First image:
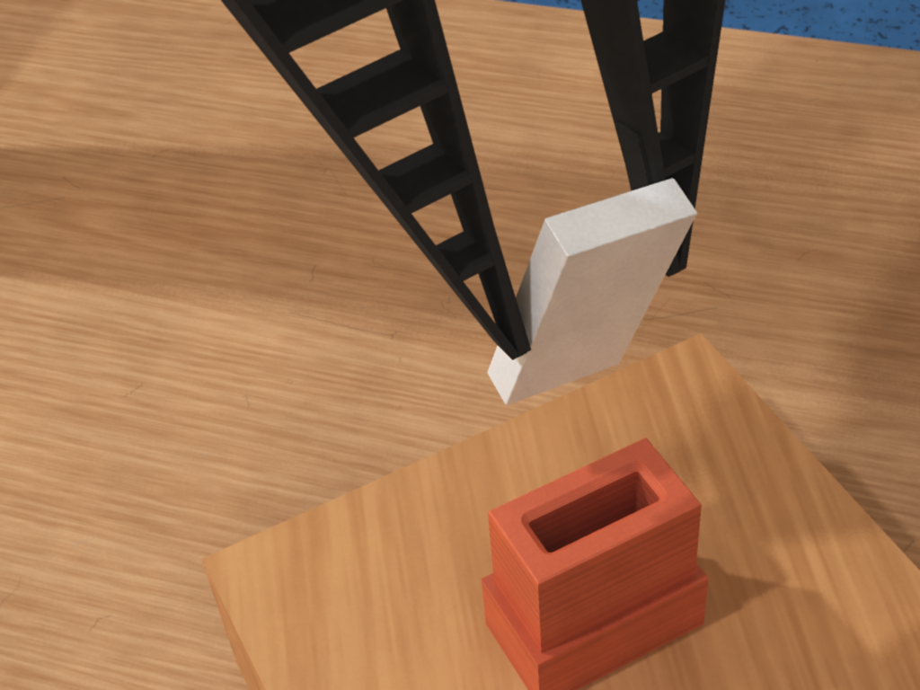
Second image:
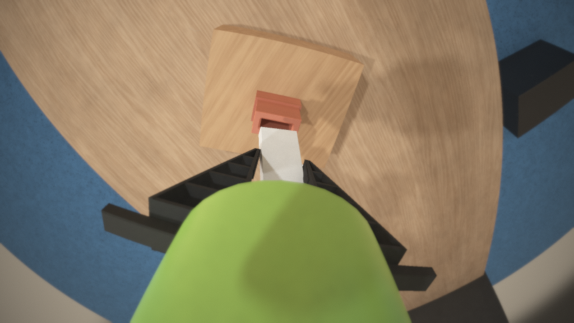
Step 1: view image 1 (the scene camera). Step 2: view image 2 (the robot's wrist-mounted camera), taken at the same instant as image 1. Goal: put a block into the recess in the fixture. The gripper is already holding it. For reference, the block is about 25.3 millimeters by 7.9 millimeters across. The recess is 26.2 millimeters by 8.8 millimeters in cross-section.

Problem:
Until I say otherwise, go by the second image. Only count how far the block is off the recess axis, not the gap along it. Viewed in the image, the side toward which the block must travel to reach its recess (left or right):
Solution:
Left
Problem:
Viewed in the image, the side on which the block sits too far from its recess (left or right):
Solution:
Right
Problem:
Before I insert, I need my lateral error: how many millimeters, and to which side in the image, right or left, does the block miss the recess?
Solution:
1.1 mm, right
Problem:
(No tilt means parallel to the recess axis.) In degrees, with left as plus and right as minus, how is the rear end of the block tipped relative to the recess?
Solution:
-3°
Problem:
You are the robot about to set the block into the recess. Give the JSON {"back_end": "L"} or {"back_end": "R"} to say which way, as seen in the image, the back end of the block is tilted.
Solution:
{"back_end": "R"}
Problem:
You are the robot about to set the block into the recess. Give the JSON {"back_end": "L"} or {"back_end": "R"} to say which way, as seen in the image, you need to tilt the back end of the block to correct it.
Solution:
{"back_end": "L"}
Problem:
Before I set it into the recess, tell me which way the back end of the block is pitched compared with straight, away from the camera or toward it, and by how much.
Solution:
Away from the camera by 18°
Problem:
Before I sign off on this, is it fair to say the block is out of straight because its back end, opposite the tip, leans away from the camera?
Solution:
Yes
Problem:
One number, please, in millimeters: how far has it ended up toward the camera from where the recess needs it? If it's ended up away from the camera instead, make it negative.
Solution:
+11.8 mm
